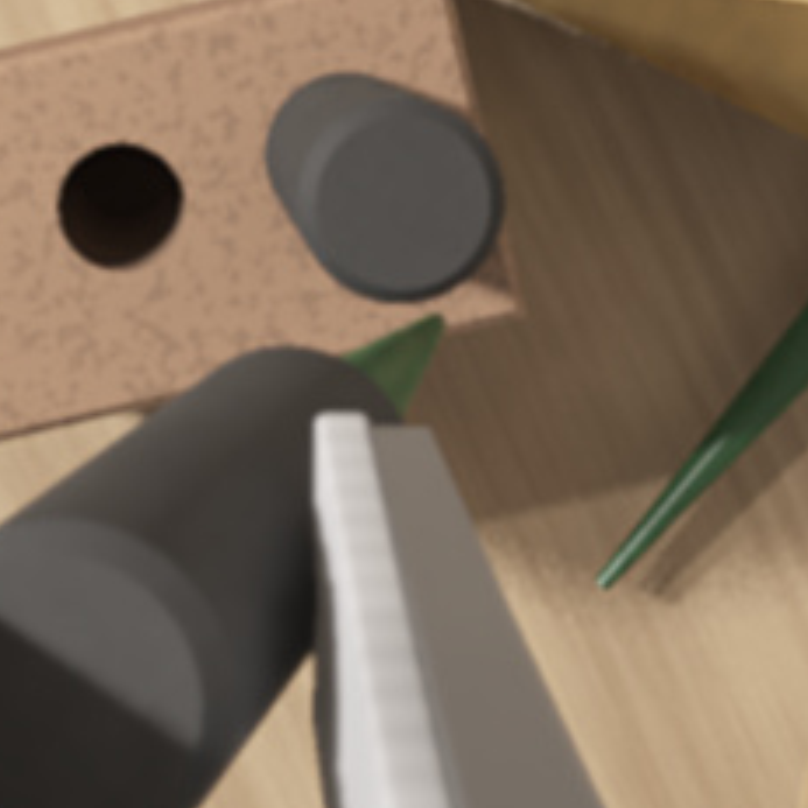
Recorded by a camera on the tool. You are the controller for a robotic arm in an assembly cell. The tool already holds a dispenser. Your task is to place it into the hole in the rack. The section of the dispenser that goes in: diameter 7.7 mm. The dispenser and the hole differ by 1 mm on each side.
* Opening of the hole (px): [121, 207]
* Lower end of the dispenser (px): [435, 323]
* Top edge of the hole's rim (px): [121, 142]
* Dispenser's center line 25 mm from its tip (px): [374, 384]
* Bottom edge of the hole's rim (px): [121, 271]
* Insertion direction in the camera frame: [0.00, -0.05, 1.00]
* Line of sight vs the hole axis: 5 degrees
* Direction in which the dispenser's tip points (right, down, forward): [0.25, -0.07, 0.97]
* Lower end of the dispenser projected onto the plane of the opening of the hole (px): [405, 288]
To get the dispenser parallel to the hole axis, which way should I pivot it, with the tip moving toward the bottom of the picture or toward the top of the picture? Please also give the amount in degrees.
1 degree down
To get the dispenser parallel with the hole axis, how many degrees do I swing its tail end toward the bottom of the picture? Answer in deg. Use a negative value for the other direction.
-1
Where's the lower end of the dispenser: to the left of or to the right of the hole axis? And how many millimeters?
21 mm right
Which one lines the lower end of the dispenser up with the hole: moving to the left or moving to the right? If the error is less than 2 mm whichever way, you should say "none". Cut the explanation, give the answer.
Left
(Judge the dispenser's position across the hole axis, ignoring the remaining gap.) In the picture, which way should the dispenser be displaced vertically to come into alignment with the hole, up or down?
Up
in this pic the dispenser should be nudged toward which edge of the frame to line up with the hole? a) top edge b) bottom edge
a
